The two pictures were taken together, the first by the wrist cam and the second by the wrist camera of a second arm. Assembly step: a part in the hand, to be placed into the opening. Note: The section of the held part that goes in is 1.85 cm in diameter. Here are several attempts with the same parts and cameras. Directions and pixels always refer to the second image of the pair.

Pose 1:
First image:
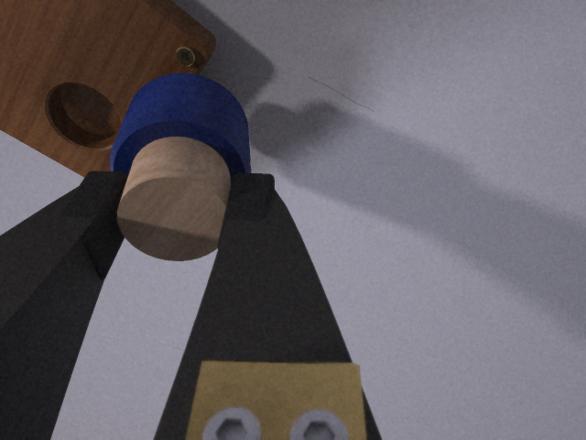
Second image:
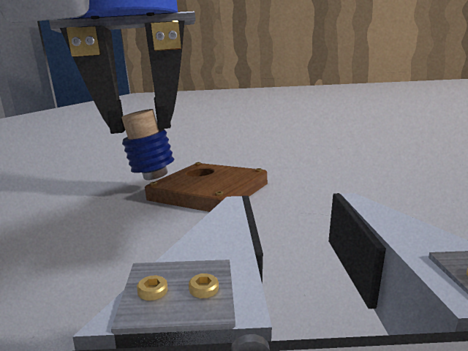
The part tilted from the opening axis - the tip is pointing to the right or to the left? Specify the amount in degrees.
8° right
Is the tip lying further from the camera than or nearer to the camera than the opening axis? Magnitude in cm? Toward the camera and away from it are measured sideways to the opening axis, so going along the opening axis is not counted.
0.1 cm nearer
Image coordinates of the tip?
[156, 175]
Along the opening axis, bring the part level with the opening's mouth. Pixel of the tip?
[156, 177]
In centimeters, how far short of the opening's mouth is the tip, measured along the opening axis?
0.1 cm

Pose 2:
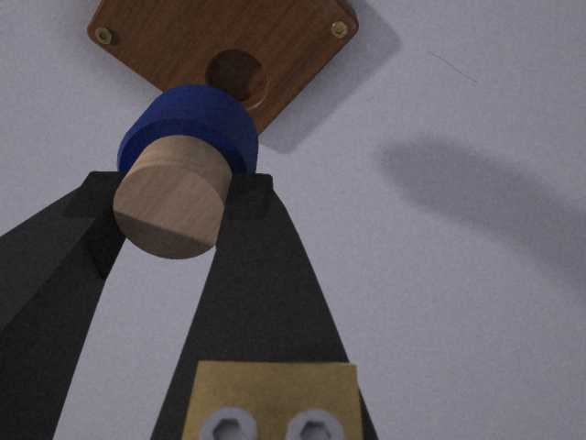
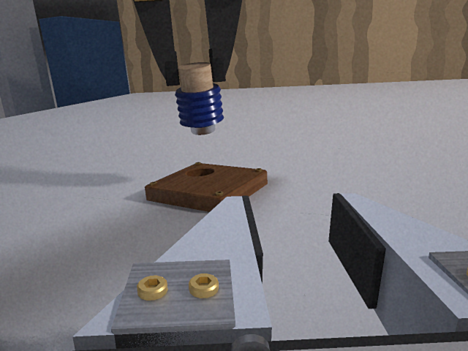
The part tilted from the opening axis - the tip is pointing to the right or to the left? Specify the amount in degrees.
3° right
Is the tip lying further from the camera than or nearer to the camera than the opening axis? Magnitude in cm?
0.3 cm further
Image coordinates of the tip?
[203, 130]
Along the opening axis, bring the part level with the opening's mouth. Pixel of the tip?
[207, 170]
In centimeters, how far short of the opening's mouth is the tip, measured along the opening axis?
3.1 cm

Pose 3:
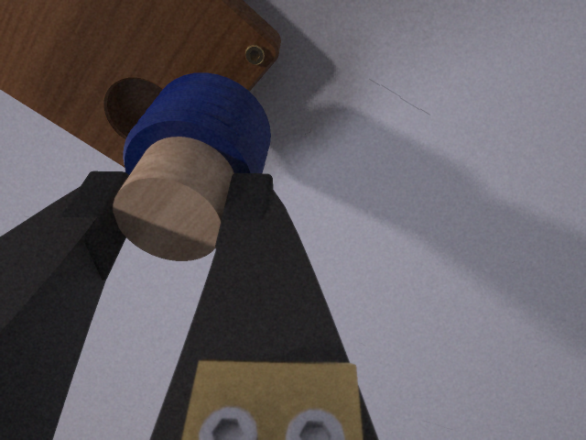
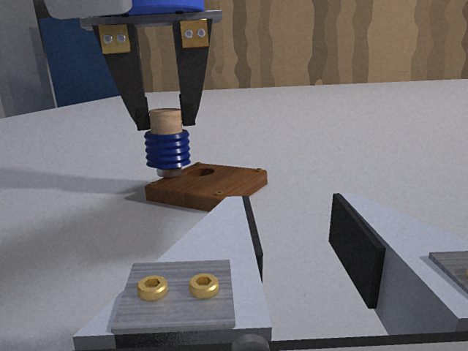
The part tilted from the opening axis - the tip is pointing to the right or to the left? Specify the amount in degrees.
3° left
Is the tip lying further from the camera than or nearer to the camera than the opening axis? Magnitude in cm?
0.1 cm nearer
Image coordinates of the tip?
[169, 173]
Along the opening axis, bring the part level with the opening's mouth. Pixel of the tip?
[169, 175]
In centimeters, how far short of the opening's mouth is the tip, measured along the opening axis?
0.1 cm

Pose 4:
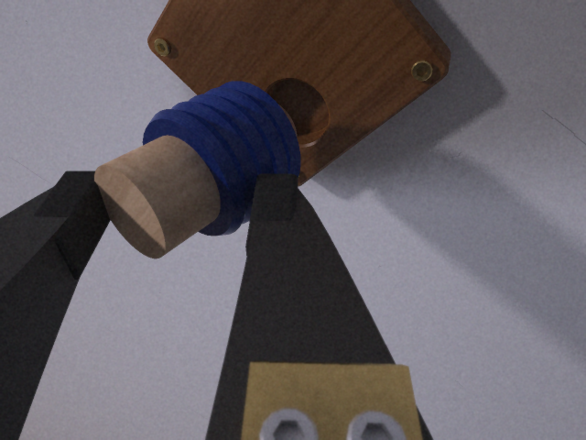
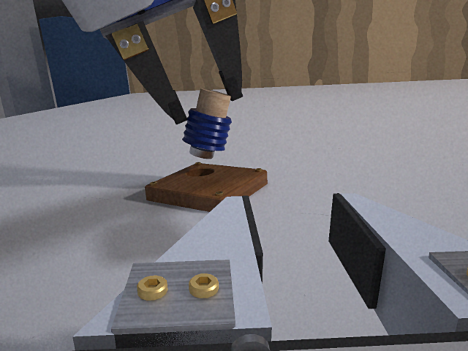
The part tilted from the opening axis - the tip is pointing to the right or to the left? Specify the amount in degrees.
18° left
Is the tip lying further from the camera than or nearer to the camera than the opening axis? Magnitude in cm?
0.1 cm nearer
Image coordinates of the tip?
[201, 155]
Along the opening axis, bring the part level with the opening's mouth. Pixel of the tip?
[202, 171]
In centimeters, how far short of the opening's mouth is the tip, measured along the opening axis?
1.3 cm

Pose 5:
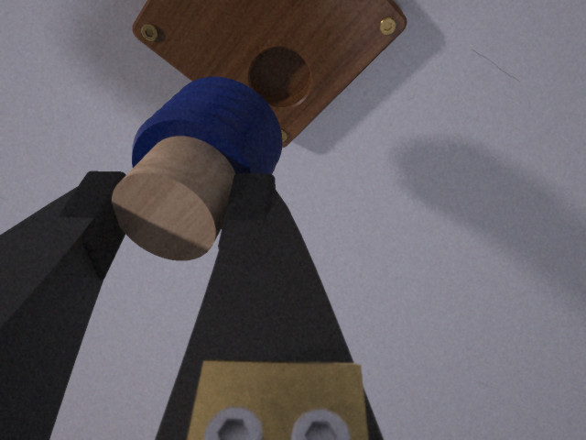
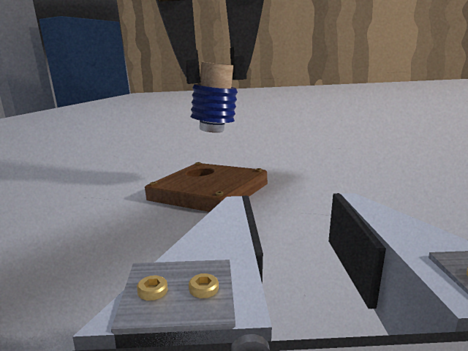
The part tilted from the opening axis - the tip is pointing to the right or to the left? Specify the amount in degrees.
10° left
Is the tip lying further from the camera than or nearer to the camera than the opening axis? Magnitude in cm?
0.2 cm further
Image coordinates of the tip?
[211, 130]
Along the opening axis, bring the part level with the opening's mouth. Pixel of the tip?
[215, 169]
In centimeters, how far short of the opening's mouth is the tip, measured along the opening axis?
3.1 cm

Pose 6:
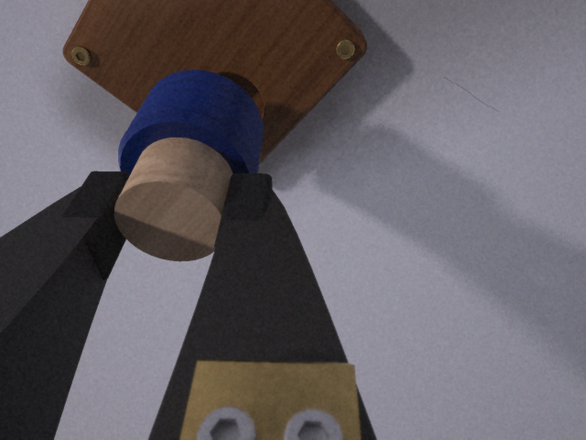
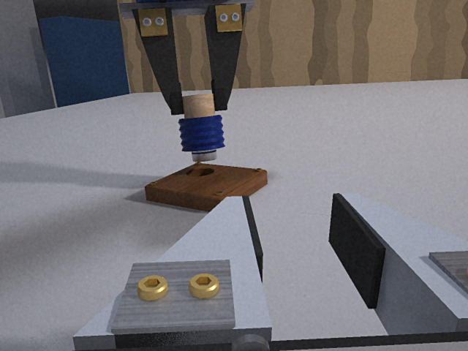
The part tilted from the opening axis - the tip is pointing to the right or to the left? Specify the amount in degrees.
1° right
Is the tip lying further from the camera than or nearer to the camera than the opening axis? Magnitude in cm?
0.2 cm nearer
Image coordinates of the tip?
[204, 159]
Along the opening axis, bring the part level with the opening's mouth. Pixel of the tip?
[206, 172]
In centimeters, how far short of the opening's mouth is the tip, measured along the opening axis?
1.0 cm
